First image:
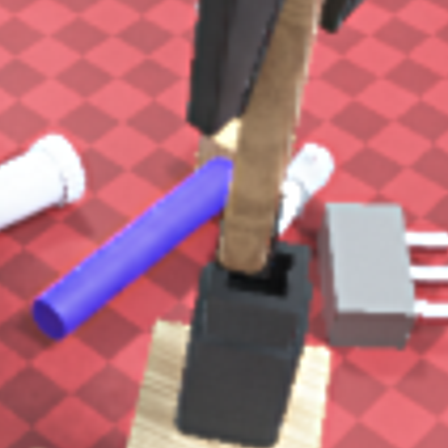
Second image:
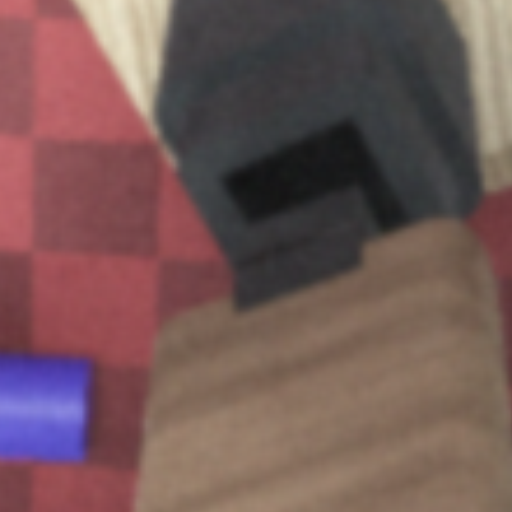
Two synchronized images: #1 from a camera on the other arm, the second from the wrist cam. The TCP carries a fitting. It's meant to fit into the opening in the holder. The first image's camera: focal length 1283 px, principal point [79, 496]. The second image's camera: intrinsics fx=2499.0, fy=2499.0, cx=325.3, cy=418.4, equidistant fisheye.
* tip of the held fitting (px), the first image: [245, 255]
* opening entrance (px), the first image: [260, 271]
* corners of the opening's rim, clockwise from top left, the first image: [233, 244], [294, 254], [287, 298], [225, 288]
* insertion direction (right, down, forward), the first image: [-0.04, 0.56, 0.83]
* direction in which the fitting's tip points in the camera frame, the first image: [-0.02, 0.57, 0.82]
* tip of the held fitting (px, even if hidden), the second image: [323, 257]
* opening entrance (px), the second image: [319, 206]
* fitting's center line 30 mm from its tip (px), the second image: [322, 503]
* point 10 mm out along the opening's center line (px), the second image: [318, 274]
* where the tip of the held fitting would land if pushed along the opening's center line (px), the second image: [323, 245]
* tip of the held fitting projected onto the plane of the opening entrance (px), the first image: [244, 263]
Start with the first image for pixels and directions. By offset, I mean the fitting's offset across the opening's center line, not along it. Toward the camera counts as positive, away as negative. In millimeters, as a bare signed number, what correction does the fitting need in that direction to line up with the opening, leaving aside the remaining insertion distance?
1
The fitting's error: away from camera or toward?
Away from the camera.
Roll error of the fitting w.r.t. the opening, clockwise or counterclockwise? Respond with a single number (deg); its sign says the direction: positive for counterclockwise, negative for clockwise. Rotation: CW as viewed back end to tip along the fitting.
-3.6
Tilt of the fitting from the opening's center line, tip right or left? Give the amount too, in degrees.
right, 1.0 degrees
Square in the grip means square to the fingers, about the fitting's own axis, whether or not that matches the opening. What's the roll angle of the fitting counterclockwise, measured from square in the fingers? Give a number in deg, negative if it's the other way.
+23.3
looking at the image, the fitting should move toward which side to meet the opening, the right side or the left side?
the right side
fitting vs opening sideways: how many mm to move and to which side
3 mm, right
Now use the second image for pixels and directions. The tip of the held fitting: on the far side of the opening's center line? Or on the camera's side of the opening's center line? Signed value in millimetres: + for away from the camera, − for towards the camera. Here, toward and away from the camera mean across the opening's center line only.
+3
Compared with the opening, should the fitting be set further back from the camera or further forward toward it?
Further forward
